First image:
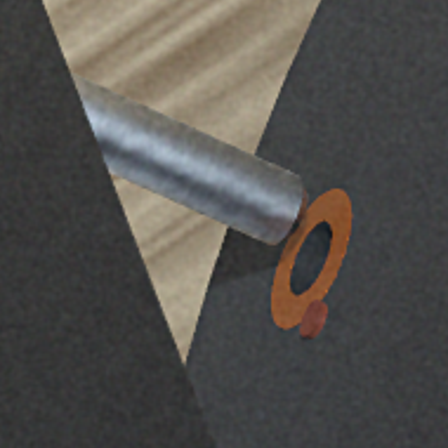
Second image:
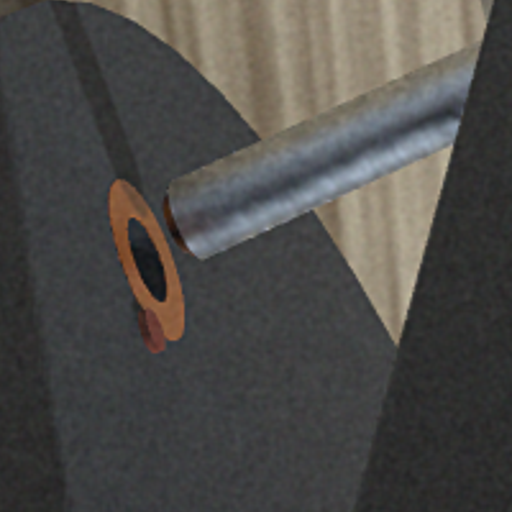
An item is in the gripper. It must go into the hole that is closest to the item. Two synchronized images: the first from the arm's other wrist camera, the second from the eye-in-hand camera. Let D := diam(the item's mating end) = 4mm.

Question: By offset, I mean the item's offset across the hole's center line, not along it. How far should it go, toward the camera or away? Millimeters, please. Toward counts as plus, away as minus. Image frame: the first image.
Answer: +1.6 mm
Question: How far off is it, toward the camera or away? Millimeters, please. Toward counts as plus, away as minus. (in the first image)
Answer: -1.6 mm
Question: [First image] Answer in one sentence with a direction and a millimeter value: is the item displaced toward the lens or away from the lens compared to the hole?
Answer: It is displaced 1.6 mm away from the lens.
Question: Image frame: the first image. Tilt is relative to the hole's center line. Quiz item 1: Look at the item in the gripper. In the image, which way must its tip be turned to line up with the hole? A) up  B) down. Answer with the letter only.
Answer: B
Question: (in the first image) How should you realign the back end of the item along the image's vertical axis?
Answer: Tilt it up
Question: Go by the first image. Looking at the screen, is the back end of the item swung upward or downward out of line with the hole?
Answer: downward
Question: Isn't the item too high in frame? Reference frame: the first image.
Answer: Yes
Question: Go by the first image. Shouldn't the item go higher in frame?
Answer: No
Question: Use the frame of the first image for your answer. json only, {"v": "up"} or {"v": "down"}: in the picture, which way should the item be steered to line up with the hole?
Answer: {"v": "down"}
